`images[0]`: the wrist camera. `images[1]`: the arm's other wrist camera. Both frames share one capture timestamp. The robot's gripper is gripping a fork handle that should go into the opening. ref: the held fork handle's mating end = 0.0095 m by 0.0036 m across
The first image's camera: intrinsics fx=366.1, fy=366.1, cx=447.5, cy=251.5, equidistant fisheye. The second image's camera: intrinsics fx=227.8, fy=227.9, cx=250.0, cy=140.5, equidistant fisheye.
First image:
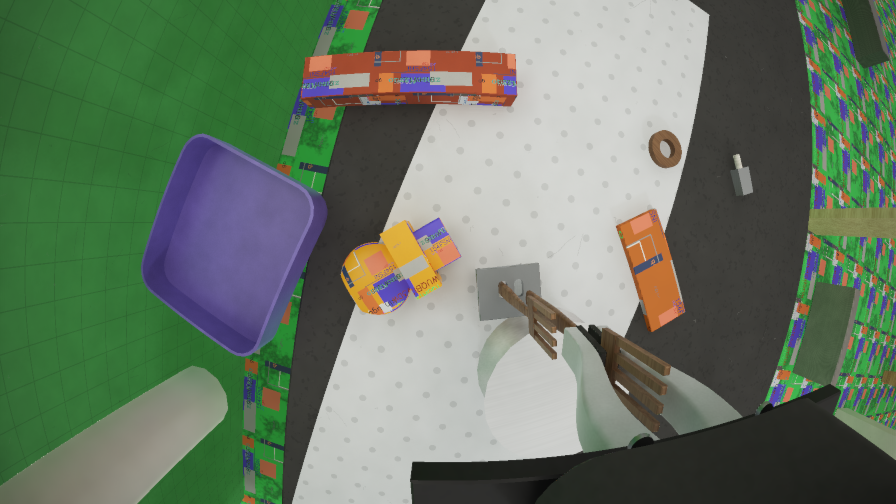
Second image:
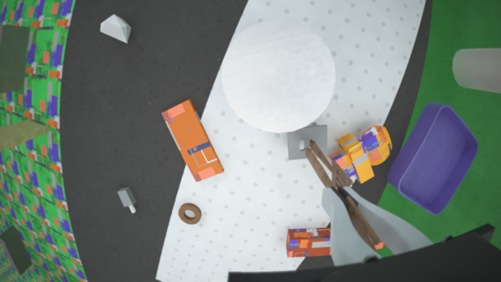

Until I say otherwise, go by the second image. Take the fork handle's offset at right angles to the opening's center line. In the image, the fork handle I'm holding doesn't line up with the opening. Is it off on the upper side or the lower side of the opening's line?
upper
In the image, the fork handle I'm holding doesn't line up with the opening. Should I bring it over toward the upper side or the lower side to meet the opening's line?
lower
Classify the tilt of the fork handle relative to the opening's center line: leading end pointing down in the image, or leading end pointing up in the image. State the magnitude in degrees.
0°
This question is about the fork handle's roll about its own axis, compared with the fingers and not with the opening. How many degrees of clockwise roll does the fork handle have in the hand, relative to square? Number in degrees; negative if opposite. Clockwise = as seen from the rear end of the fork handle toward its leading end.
0
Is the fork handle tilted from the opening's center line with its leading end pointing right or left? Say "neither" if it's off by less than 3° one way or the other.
neither
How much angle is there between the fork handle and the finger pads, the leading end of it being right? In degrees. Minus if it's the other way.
+2
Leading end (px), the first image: [527, 296]
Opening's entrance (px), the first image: [519, 288]
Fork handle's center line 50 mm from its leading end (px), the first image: [552, 315]
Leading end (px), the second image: [306, 150]
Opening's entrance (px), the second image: [302, 145]
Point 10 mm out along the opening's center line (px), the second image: [304, 148]
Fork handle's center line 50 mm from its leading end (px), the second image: [319, 170]
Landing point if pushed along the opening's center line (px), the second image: [302, 144]
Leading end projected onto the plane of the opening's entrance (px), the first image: [519, 290]
